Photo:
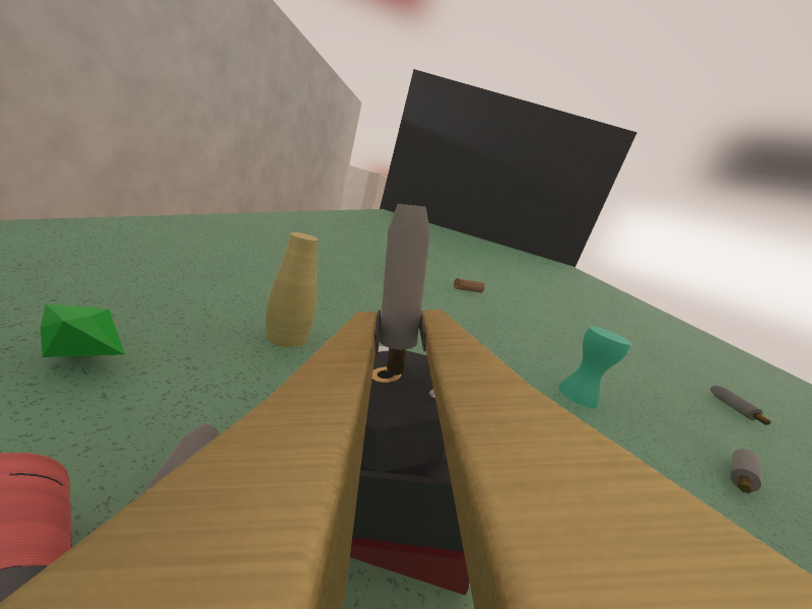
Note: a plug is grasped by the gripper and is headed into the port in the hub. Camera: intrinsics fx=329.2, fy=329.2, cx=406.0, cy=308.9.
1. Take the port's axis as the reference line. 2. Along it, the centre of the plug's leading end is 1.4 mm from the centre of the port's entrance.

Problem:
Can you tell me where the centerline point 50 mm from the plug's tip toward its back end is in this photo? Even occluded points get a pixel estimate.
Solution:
(411, 212)
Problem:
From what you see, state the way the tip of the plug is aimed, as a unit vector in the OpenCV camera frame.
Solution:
[-0.10, 0.95, 0.31]
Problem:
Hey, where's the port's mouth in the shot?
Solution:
(385, 374)
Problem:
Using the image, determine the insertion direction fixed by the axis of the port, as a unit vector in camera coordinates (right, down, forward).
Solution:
[-0.02, 0.95, 0.30]
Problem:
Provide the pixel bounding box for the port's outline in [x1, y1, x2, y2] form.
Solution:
[376, 370, 394, 378]
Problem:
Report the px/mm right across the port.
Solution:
3.1
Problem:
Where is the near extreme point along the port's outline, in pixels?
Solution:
(385, 378)
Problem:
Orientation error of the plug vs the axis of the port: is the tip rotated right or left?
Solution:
Left
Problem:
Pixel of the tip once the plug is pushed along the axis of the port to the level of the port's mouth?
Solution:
(394, 376)
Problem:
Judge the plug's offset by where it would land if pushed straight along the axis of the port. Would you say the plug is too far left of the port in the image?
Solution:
No
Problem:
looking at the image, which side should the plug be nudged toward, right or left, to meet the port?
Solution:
left
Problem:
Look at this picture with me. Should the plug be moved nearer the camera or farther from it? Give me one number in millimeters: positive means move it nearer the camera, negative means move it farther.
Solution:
-1.4 mm
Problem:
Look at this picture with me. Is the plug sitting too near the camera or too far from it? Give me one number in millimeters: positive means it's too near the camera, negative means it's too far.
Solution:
+1.4 mm
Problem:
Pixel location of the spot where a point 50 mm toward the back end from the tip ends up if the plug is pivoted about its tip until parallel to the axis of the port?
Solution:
(396, 211)
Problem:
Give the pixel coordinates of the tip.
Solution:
(395, 372)
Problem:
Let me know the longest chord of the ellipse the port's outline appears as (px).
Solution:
18 px
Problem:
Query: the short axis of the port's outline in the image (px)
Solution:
9 px
